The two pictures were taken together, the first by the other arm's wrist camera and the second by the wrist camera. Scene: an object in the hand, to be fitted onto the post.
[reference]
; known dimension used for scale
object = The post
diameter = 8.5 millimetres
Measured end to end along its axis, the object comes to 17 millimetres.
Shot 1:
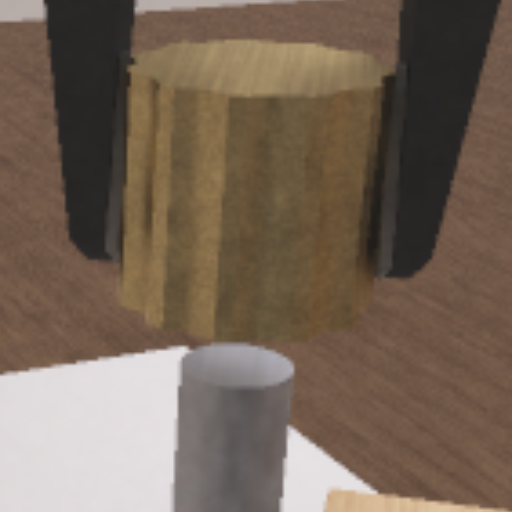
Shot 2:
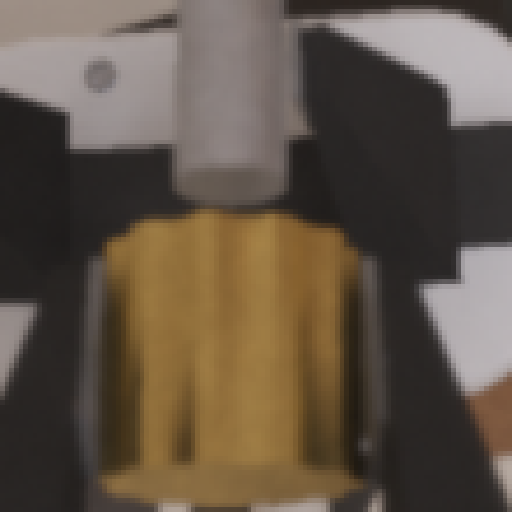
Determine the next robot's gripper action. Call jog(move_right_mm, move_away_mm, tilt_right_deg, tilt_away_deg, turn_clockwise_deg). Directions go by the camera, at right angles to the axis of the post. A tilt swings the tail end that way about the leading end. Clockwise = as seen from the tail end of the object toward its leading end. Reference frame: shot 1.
jog(-0.1, 0.0, 0, 0, 0)
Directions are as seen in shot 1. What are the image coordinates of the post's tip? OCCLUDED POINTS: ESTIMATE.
(236, 365)
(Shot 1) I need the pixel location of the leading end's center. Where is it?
(242, 296)
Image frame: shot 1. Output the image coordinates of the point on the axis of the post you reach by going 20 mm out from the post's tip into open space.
(255, 104)
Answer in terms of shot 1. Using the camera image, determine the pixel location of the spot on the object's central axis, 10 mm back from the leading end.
(251, 165)
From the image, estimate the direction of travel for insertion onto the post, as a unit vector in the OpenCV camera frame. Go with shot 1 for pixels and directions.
[0.00, 0.91, 0.42]
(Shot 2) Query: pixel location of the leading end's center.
(231, 256)
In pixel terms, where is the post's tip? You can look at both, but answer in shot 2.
(230, 185)
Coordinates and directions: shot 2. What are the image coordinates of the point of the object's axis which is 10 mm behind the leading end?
(230, 388)
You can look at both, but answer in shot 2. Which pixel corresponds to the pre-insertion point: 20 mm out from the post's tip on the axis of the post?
(230, 449)
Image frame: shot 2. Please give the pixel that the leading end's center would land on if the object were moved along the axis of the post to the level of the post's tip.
(231, 185)
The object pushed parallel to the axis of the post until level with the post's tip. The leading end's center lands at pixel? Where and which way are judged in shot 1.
(237, 365)
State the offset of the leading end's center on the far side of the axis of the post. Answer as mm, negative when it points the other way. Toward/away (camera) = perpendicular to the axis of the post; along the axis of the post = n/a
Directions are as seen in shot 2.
0.0
